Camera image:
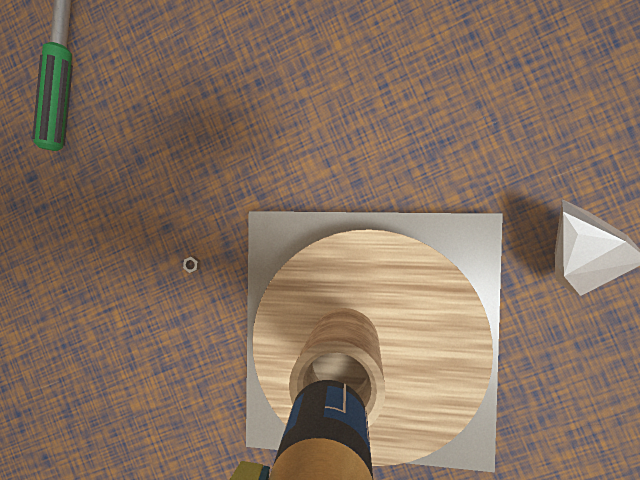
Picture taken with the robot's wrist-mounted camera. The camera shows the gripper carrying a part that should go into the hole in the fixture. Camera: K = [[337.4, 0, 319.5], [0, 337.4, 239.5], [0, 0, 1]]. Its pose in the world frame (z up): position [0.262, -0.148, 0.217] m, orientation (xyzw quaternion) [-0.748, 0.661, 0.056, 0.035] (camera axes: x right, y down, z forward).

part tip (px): (328, 416)
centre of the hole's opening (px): (336, 389)
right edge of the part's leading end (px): (366, 425)
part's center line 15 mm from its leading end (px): (325, 445)
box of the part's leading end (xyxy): [291, 379, 367, 454]
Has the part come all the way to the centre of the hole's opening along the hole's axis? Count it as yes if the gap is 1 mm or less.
no
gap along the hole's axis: 14.5 mm
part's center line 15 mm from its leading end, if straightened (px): (323, 444)
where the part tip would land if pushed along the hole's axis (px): (332, 396)
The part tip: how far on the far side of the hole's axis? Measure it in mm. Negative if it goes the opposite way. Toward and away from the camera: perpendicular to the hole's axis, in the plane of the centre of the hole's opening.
+3.1
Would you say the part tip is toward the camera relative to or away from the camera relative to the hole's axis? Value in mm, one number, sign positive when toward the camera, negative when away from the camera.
-3.1
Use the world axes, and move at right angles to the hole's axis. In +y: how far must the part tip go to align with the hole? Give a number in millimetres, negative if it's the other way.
-1.0
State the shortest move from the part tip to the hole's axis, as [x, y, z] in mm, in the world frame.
[3.1, -1.0, 0.0]
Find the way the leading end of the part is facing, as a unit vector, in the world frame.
[0.01, 0.04, -1.00]
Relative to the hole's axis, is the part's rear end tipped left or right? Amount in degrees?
3° right
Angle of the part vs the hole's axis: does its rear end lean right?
yes
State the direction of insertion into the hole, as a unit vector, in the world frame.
[0.00, 0.00, -1.00]
